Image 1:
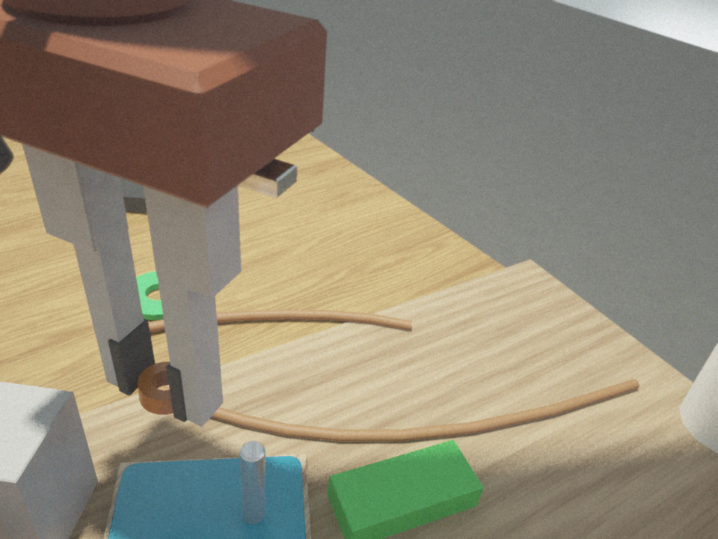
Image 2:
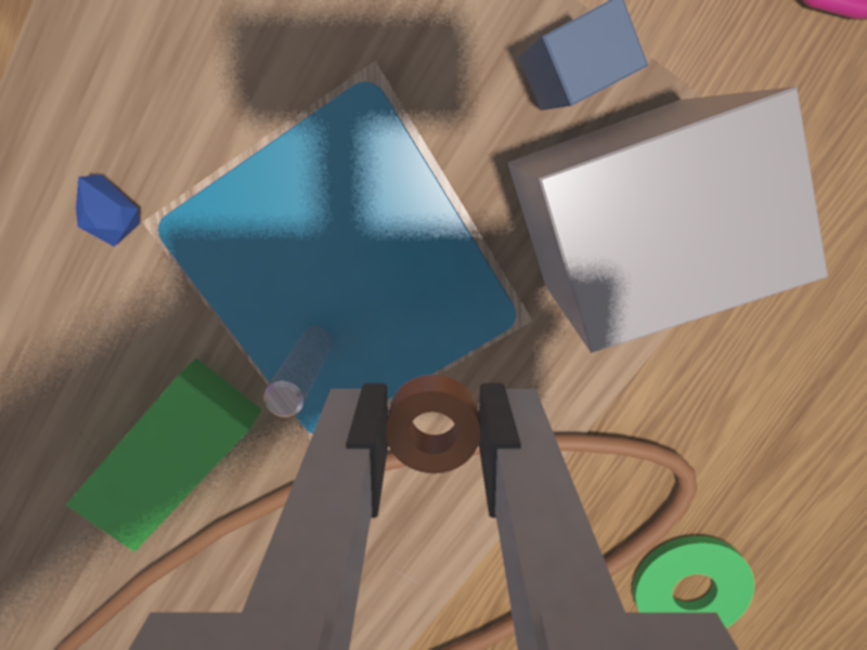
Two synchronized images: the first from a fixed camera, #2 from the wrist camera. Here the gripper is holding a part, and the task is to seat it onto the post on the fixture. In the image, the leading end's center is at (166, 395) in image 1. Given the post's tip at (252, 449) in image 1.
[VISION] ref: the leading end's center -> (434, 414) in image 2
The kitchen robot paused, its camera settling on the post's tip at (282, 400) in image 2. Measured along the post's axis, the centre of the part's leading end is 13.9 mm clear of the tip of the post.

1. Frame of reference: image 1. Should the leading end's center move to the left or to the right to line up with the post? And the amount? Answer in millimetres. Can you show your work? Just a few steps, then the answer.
Leading end at (166, 395), post at (252, 449)
Gap along the axis ≈ 13.9 mm
Pushed straight on, it lands at (169, 416)
Its miss has a component of 80.1 px to the left
Scale that way ≈ 2.37 px/mm
Offset = 80.1 / 2.37 = 33.8 mm
So: right, 33.8 mm
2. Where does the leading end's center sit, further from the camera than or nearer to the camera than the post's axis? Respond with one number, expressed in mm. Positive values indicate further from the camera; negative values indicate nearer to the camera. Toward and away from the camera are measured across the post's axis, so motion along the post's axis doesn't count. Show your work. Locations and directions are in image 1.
Image 1: leading end at (166, 395), post at (252, 449)
Image 2: leading end at (434, 414), post at (282, 400)
Let g be the gap along the axis, d the offset away from image 1's camera, and s the offset to the right in image 1
s ≈ -33.9 mm
In image 1 it looks 24.9 mm out along the axis: 0.59 g + 0.8 d + 0.08 s = 24.9
In image 2 it looks 34.4 mm across the axis (right is positive): 0.94 d - 0.34 s = 34.4
Solving: g = 13.8 mm, d = 24.3 mm
So: 24.3
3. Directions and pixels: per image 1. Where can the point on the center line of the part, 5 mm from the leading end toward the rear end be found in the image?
(166, 386)
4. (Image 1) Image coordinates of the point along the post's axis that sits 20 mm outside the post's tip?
(252, 419)
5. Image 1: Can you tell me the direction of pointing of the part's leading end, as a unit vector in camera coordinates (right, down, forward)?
[-0.14, 0.81, 0.56]
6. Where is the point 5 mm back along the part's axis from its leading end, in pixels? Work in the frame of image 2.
(433, 424)
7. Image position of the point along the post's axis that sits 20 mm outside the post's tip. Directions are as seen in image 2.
(262, 435)
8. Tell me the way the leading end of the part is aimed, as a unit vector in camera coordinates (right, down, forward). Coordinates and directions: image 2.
[0.03, -0.36, 0.93]
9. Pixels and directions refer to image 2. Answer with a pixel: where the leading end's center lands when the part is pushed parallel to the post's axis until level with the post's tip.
(434, 391)
